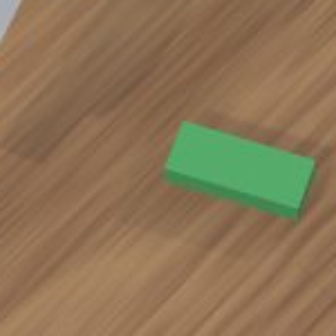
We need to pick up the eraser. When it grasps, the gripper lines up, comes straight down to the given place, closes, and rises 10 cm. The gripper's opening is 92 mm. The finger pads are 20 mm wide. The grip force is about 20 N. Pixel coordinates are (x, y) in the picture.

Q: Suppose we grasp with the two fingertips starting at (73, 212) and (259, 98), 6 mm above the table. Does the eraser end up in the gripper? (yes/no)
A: no
